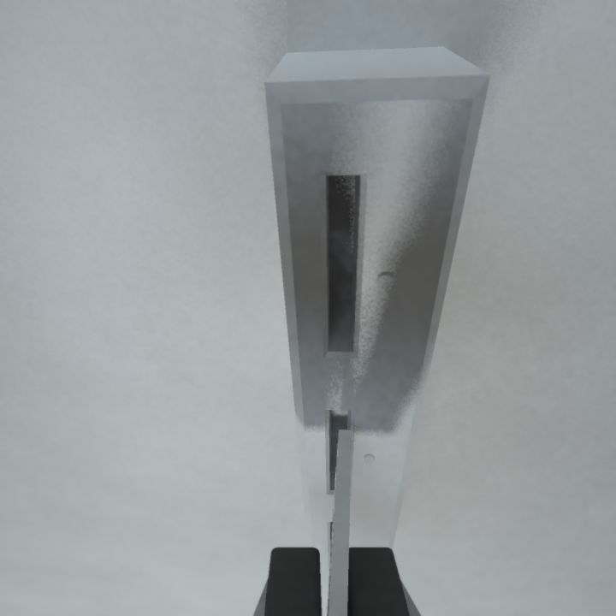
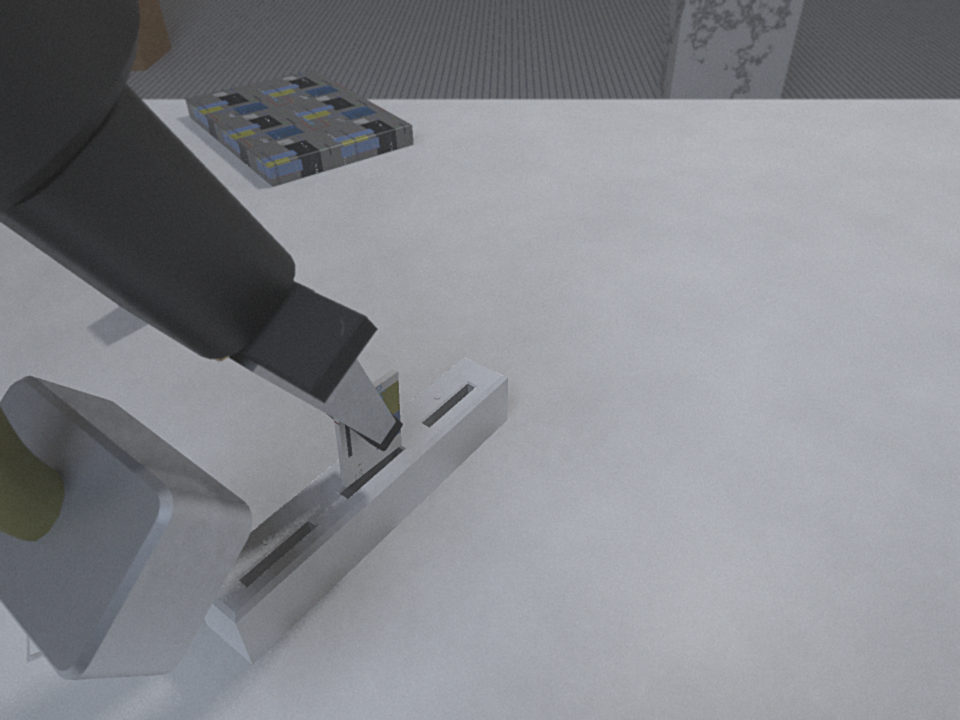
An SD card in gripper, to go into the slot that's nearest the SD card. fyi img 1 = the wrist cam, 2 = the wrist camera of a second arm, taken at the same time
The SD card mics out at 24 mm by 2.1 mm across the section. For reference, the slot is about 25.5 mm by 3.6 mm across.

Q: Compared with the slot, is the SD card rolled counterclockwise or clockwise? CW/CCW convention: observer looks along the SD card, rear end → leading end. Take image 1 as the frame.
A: Clockwise
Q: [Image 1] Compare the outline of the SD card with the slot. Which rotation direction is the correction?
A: Counterclockwise
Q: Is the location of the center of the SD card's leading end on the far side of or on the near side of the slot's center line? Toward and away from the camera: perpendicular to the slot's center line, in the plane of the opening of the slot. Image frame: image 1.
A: Far side
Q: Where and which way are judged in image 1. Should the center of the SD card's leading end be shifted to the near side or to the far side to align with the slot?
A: Near side
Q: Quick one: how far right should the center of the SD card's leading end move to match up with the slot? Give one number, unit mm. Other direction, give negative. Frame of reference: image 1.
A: -0.4
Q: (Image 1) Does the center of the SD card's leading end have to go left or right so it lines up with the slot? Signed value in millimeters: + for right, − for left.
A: -0.4
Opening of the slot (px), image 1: x=339, y=457
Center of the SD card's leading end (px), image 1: x=341, y=468
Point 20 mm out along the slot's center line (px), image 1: x=339, y=584
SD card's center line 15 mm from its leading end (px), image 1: x=337, y=561
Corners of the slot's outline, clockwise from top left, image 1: x=328, y=412, x=351, y=413, x=348, y=493, x=329, y=493
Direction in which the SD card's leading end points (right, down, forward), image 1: [0.10, -0.64, 0.77]
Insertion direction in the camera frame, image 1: [0.06, -0.62, 0.78]
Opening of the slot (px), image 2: x=372, y=469
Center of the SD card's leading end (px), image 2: x=372, y=464
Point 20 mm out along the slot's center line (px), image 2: x=365, y=424
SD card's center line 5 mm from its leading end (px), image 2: x=371, y=453
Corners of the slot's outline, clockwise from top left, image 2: x=339, y=492, x=395, y=443, x=403, y=448, x=347, y=497
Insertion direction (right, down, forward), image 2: [0.01, 0.78, 0.63]
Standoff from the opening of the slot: 1.7 mm
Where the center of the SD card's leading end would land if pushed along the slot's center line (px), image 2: x=373, y=467
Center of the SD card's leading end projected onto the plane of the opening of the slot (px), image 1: x=341, y=459
